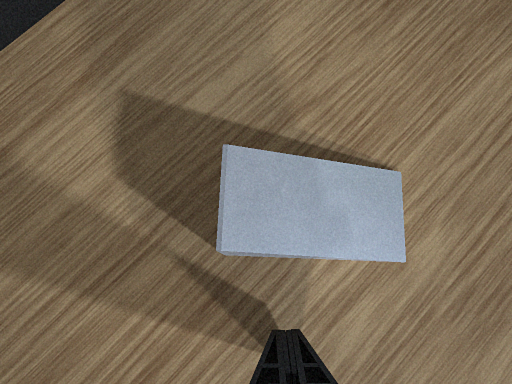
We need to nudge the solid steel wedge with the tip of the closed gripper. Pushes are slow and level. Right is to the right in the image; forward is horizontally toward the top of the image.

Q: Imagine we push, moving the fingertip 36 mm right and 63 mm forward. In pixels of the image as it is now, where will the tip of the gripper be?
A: (359, 202)

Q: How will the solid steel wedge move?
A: It slides, and turns counterclockwise by about 40° (seen from above).
